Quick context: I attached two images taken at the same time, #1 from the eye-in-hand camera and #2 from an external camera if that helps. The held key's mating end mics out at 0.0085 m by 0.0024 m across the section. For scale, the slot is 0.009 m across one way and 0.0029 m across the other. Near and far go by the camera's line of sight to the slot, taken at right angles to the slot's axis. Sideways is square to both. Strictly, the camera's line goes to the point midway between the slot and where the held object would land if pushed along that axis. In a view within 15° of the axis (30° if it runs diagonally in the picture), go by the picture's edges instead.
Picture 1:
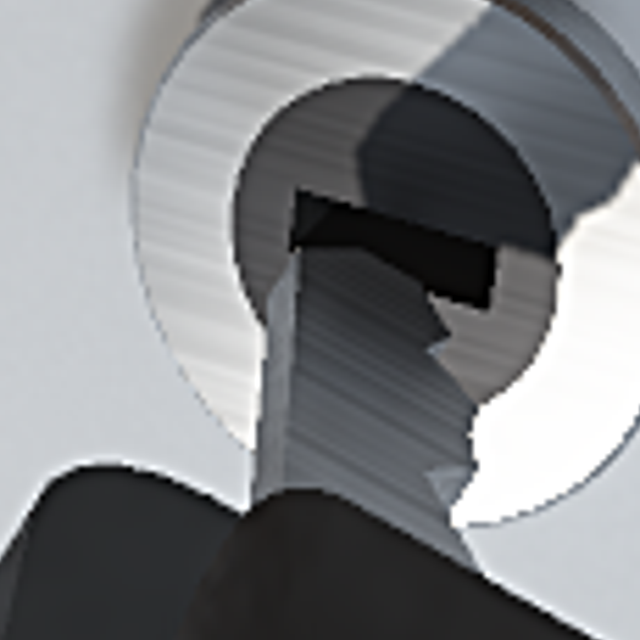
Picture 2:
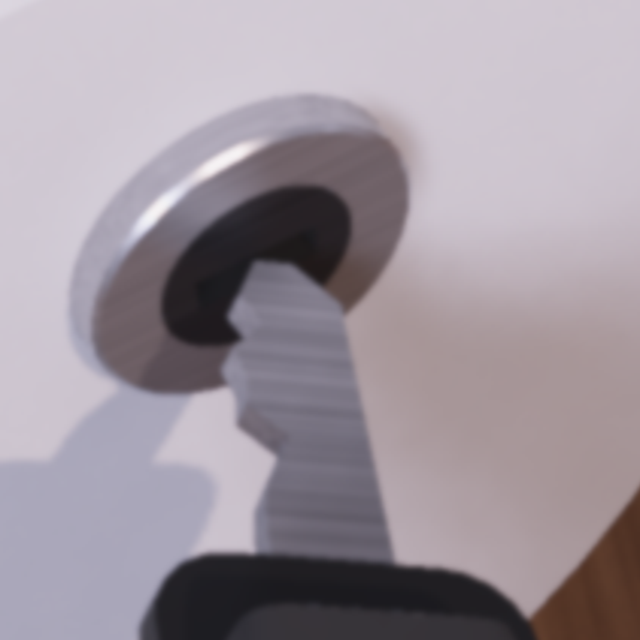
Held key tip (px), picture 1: (376, 289)
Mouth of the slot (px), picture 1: (392, 249)
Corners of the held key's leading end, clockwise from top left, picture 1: (364, 251), (418, 281), (388, 328), (334, 298)
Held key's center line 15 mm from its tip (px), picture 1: (374, 489)
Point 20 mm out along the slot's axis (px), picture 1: (188, 469)
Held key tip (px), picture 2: (267, 274)
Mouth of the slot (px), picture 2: (256, 266)
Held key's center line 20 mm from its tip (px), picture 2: (316, 520)
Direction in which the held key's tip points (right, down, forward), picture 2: [-0.17, -0.80, 0.58]
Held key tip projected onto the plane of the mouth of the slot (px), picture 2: (254, 257)
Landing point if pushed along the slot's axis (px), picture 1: (391, 274)

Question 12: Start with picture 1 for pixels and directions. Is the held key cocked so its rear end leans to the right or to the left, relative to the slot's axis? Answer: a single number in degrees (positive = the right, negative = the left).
+18

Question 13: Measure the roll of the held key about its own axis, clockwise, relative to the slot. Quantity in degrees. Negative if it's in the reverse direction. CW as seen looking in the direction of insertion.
+24

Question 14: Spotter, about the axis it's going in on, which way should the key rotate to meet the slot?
Counterclockwise

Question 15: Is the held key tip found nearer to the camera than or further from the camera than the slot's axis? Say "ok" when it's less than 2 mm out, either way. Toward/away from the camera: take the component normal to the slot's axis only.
ok

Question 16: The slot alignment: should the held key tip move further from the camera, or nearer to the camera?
Nearer

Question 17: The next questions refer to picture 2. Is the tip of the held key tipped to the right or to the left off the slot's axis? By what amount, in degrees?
Right, 20 deg

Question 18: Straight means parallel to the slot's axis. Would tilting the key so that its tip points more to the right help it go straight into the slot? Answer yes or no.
no
